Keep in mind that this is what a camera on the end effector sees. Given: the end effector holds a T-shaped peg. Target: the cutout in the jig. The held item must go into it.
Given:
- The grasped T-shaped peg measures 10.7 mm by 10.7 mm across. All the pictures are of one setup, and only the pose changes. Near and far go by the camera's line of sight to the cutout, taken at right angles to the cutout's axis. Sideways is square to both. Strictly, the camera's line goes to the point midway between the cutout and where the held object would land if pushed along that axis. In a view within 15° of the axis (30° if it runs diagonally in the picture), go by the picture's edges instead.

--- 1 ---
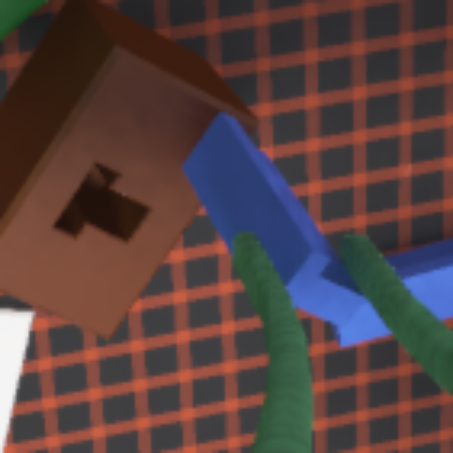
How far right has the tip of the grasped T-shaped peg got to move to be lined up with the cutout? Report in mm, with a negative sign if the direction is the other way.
-20

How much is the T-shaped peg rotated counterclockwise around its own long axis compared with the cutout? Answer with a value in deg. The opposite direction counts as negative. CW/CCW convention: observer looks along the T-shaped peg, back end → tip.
2

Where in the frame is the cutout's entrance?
(107, 211)

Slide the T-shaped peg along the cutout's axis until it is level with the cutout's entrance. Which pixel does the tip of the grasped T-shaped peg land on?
(227, 150)

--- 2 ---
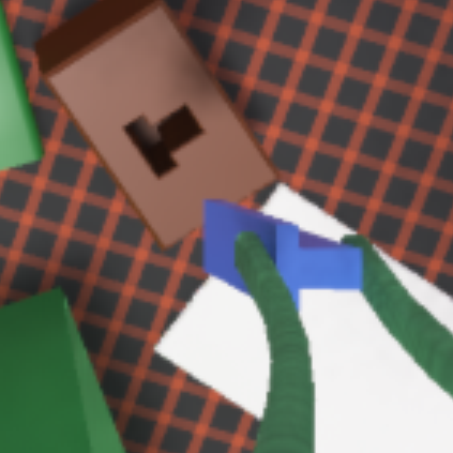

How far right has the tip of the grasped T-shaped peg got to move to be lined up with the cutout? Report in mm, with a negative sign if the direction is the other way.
-3

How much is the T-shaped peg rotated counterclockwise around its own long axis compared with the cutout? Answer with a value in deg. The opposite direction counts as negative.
-36

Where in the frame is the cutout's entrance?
(168, 136)

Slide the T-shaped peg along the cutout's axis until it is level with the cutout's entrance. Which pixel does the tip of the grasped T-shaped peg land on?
(180, 128)

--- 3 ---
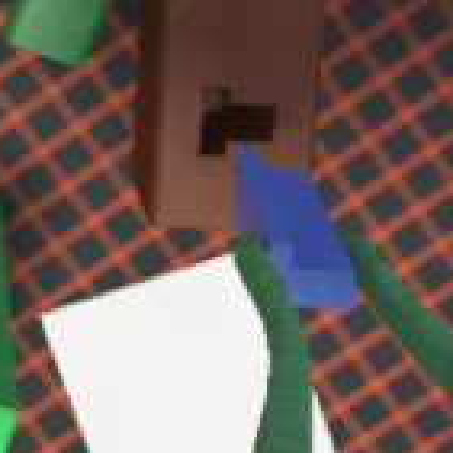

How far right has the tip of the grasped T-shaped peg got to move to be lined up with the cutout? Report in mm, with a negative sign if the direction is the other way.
0

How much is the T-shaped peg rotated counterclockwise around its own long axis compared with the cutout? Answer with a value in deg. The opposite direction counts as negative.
0

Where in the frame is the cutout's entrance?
(237, 123)

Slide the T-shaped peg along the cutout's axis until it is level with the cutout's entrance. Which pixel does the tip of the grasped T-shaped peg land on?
(236, 132)

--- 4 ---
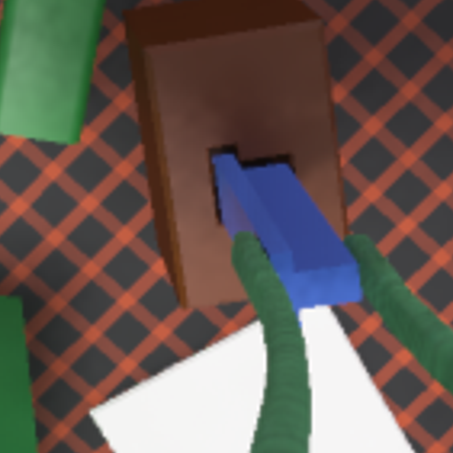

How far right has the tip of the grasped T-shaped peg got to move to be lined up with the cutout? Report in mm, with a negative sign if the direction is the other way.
0

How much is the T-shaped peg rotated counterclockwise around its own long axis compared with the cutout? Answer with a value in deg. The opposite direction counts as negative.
0

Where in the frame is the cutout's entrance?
(253, 181)

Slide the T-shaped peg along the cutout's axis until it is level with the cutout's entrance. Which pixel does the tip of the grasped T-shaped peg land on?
(252, 182)
